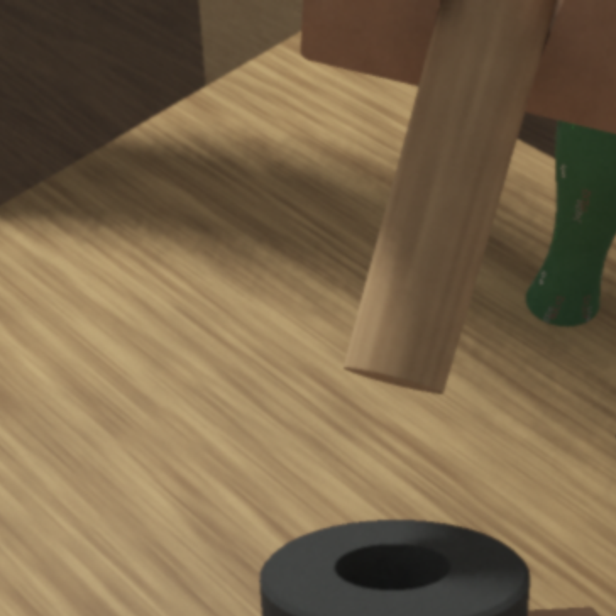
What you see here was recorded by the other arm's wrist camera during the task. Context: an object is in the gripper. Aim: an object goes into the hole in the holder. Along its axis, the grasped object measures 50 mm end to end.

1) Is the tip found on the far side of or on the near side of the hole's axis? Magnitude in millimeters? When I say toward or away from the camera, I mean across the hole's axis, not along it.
Far side, 4 mm
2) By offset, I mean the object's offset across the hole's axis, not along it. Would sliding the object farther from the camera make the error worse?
Yes
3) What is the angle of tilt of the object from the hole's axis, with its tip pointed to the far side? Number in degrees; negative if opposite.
-18
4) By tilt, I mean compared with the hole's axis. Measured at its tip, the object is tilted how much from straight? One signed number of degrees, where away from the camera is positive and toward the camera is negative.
-18°
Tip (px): [393, 380]
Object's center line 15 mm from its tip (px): [452, 167]
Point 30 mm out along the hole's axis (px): [392, 120]
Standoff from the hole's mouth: 13 mm
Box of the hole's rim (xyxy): [334, 543, 450, 590]
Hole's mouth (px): [392, 565]
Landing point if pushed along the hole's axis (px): [392, 547]
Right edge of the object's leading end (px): [443, 393]
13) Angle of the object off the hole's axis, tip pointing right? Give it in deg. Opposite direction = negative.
-16
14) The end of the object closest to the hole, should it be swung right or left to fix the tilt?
It should be swung right.
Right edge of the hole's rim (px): [450, 565]
